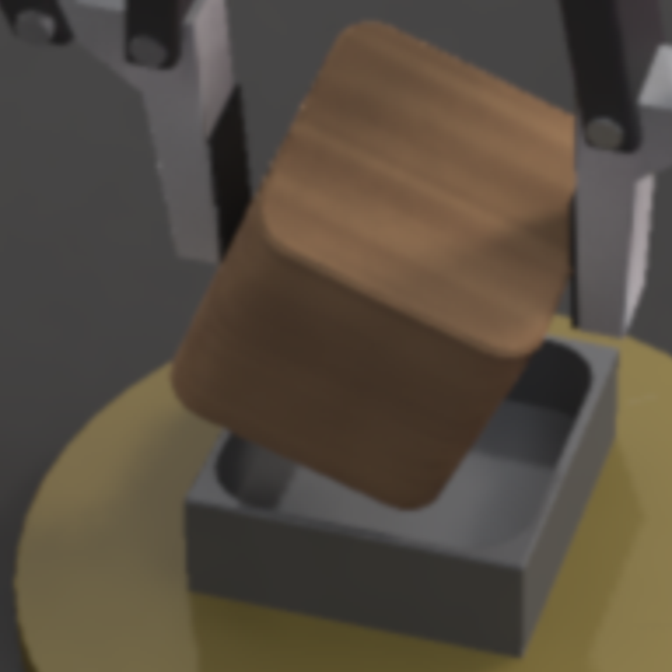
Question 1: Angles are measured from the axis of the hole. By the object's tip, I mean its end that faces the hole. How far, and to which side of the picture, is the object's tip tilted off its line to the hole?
17° to the left

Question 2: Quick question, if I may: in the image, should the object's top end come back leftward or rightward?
It should come back 17° leftward.

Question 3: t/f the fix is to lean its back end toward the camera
false

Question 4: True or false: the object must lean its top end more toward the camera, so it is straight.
False

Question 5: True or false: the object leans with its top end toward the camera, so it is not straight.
True

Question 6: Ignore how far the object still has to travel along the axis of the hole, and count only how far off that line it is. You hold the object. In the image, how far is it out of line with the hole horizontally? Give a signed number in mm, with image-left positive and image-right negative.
+9 mm
